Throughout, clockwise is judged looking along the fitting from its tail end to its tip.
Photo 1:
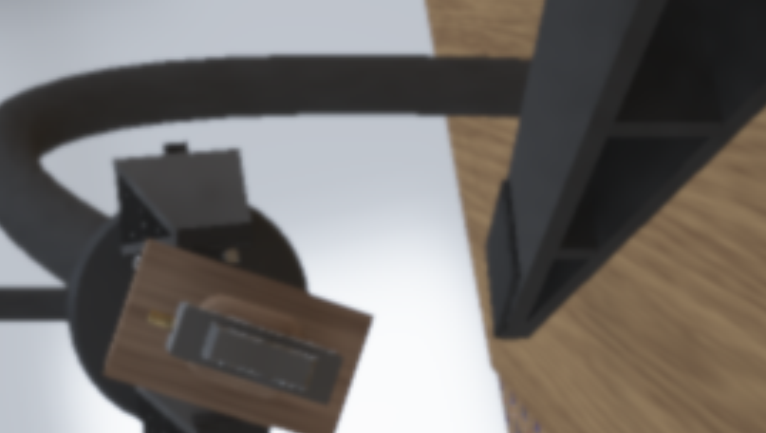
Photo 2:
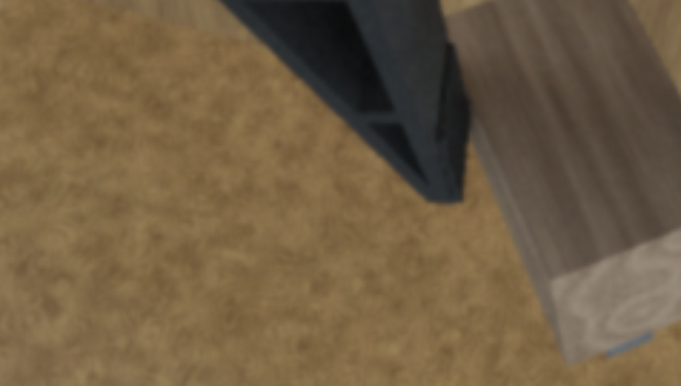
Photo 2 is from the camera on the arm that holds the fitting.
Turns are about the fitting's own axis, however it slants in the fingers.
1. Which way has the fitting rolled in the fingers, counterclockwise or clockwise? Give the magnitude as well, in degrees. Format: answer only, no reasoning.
counterclockwise, 24°
